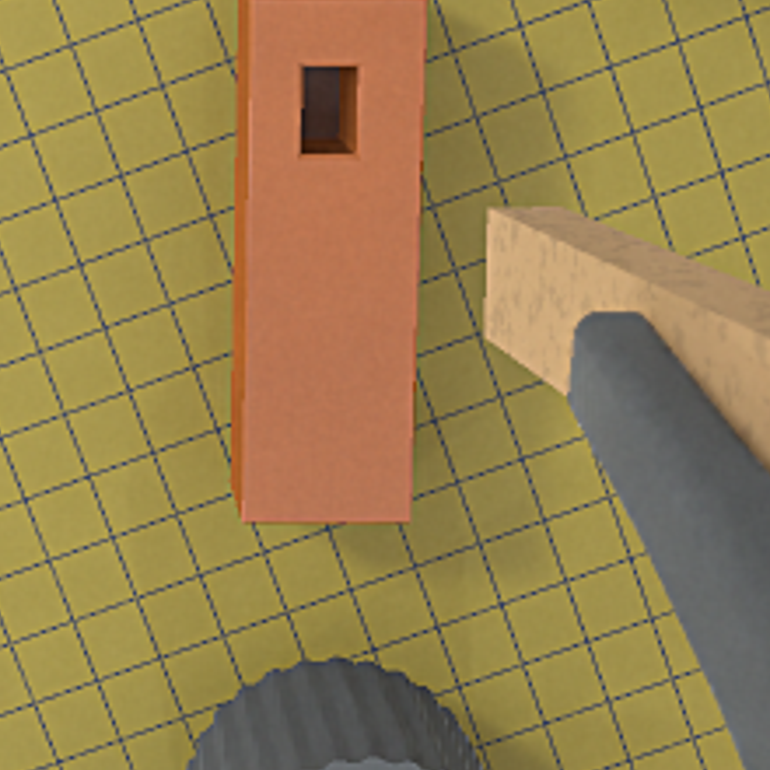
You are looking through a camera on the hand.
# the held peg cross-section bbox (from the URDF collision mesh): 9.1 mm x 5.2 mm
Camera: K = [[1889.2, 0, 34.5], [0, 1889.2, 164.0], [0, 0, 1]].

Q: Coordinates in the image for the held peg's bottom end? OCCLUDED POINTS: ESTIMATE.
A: (521, 271)

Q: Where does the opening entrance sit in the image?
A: (330, 111)

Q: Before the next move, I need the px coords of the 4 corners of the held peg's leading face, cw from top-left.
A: (486, 206), (560, 206), (556, 335), (483, 336)

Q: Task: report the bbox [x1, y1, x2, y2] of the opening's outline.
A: [301, 66, 358, 155]

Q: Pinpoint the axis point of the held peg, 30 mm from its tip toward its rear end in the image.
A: (683, 361)

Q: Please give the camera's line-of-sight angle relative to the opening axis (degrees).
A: 11 degrees

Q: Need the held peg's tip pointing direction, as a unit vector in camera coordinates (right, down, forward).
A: [-0.03, -0.10, 0.99]

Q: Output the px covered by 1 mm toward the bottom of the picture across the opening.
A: 8.6

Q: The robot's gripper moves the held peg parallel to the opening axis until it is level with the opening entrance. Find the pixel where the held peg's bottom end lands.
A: (330, 110)

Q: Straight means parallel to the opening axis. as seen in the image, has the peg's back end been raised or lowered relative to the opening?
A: it's been raised.

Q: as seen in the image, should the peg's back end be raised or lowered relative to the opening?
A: it should be lowered.

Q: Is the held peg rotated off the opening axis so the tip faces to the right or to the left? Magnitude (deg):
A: left, 2 degrees

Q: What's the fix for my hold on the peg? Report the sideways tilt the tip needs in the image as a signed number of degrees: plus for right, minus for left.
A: 2°

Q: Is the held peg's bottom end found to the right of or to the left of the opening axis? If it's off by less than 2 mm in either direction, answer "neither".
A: neither
